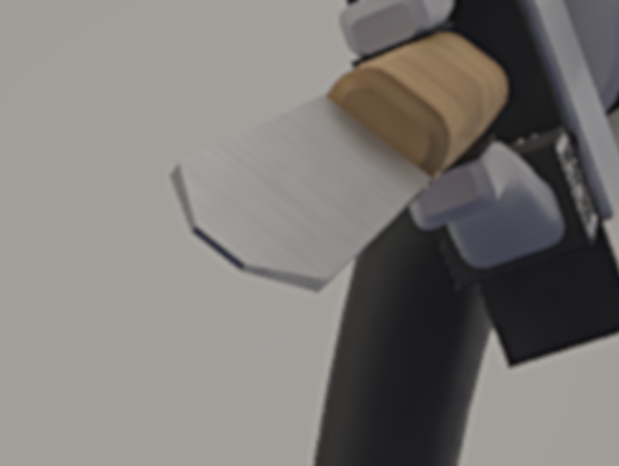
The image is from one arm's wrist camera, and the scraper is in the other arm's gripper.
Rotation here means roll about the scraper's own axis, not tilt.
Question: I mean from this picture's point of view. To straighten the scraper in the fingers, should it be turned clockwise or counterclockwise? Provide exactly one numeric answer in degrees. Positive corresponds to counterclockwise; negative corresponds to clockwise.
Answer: -32

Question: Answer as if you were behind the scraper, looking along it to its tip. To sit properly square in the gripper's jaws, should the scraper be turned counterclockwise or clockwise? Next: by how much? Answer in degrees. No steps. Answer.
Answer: Counterclockwise, 32 deg

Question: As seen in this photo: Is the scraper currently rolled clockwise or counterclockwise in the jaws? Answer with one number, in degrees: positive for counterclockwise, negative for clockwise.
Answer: 32

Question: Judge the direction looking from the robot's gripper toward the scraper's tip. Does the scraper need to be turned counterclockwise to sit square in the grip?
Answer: Yes
